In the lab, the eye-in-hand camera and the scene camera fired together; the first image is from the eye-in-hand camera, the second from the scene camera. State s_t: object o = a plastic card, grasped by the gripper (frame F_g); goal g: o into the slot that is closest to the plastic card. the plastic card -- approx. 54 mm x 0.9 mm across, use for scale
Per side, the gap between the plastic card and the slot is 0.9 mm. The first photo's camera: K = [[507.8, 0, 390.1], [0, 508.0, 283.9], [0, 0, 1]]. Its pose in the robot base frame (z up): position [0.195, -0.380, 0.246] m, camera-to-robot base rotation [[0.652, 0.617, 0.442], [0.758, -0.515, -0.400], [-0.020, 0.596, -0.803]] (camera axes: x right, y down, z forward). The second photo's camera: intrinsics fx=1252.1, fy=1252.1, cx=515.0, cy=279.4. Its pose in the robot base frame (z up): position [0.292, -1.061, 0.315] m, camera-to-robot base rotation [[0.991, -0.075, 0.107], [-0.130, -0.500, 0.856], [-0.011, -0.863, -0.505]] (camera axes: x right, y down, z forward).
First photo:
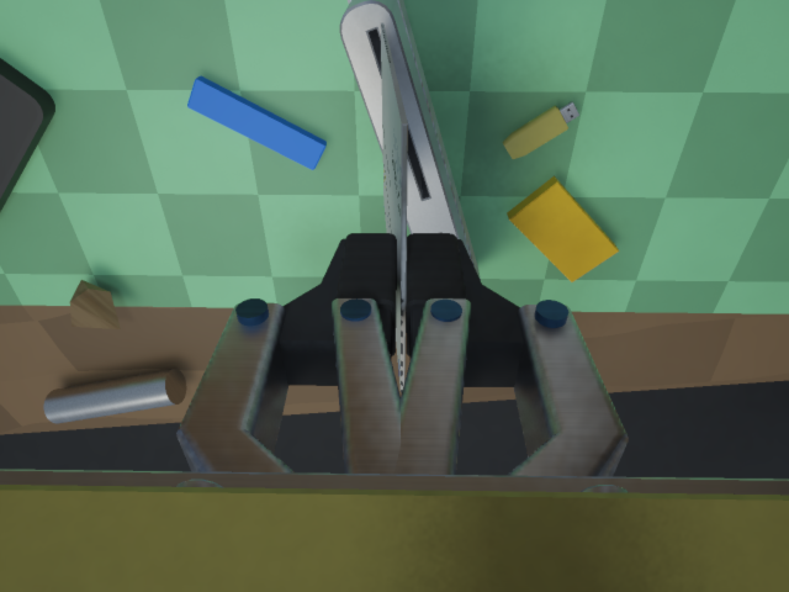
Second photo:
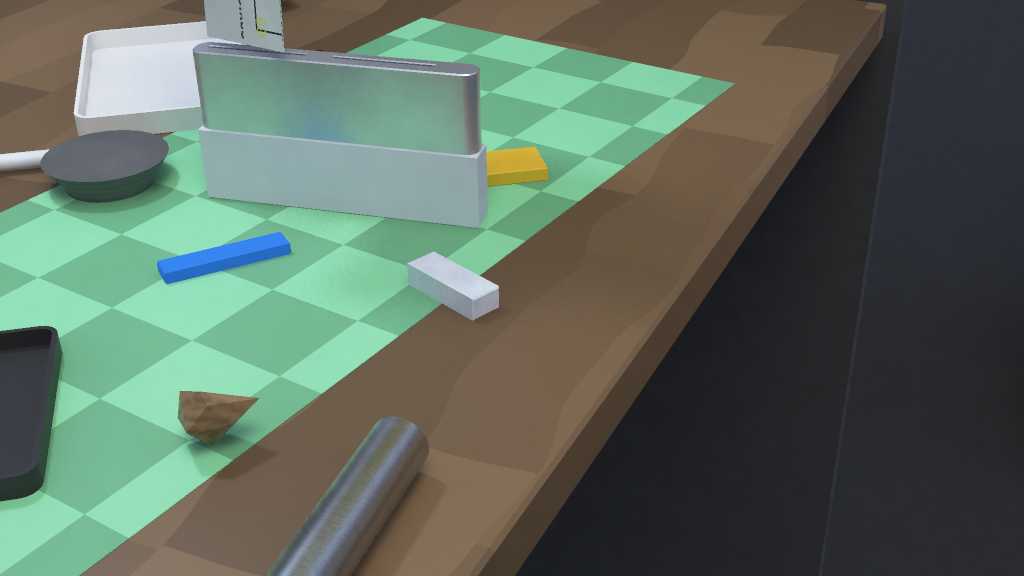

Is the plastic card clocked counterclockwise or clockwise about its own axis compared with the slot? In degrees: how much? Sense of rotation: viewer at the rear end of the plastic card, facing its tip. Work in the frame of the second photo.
18° clockwise

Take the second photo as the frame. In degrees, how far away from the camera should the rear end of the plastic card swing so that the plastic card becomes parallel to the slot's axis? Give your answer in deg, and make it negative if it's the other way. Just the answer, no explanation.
-3

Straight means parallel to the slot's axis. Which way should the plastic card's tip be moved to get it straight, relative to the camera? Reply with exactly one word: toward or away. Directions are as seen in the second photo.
away

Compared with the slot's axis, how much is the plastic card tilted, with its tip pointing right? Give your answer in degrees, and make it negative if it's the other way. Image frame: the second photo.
-2

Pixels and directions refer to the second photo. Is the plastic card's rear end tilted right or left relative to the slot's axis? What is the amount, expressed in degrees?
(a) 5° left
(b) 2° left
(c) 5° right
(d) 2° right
d

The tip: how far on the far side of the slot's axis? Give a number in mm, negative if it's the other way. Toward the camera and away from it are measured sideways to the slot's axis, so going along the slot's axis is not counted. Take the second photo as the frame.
-2

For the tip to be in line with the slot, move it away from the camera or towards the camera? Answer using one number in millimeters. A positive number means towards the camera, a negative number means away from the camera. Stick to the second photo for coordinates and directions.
-2
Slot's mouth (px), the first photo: (401, 122)
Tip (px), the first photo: (383, 120)
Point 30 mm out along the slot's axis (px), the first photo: (401, 160)
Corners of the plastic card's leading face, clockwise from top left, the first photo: (380, 28), (383, 28), (386, 197), (383, 197)
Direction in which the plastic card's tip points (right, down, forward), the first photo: [-0.05, -0.58, 0.81]
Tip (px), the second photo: (245, 44)
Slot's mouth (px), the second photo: (256, 50)
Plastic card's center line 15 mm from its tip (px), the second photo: (242, 15)
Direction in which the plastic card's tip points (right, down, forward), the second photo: [-0.01, 0.90, 0.45]
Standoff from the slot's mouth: 5 mm
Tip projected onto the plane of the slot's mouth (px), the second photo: (246, 52)
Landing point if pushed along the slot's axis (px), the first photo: (384, 115)
